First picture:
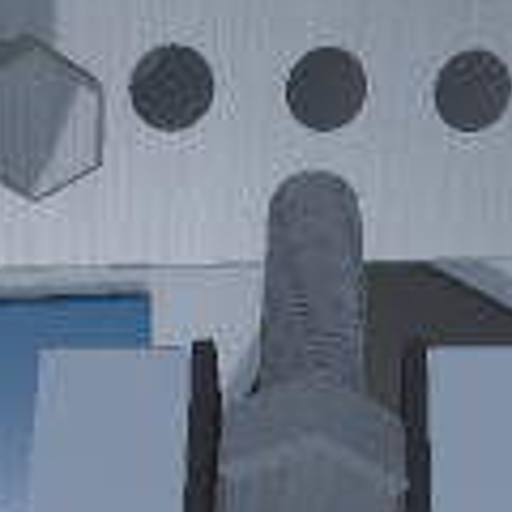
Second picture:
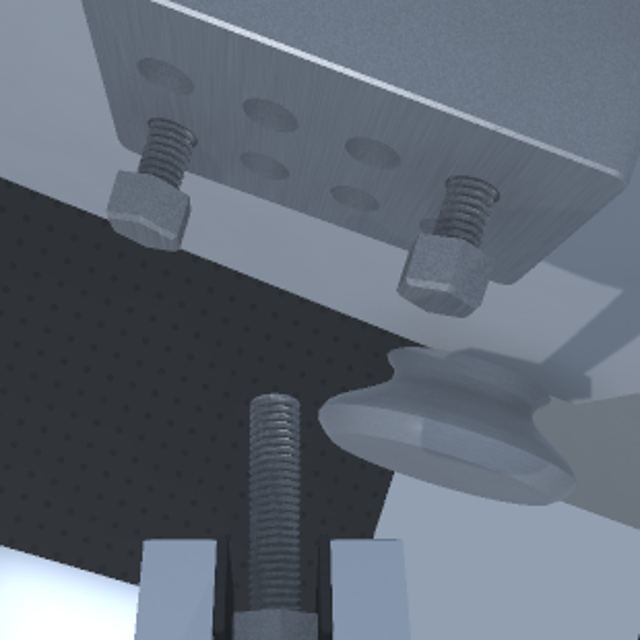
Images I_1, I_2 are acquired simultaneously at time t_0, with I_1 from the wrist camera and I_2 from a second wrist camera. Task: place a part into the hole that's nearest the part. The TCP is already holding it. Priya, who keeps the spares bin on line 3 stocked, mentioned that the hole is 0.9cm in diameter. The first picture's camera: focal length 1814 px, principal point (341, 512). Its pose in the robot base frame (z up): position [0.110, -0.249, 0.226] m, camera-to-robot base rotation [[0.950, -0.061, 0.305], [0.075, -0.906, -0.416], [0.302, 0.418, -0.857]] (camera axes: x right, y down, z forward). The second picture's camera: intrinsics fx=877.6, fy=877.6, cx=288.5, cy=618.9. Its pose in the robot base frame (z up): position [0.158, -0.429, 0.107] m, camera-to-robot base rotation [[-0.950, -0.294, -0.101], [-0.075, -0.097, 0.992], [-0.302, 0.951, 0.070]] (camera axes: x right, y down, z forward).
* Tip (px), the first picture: (315, 209)
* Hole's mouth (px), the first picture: (172, 87)
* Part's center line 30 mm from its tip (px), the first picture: (310, 422)
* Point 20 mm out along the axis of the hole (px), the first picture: (220, 135)
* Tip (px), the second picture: (275, 403)
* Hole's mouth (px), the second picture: (372, 153)
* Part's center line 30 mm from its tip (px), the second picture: (274, 592)
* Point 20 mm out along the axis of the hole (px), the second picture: (333, 280)
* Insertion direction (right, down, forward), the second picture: [0.30, -0.95, -0.07]
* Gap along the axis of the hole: 41.0 mm
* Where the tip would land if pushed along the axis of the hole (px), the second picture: (355, 143)
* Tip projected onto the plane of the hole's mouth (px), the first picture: (200, 100)

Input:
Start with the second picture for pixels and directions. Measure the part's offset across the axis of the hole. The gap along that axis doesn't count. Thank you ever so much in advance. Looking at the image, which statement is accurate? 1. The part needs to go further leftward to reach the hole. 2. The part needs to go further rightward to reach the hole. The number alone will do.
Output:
2

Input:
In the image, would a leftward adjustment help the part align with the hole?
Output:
No

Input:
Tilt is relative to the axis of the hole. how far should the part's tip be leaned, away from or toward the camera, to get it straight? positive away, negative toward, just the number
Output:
-15°

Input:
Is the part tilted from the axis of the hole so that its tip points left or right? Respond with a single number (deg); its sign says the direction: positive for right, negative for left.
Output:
-16
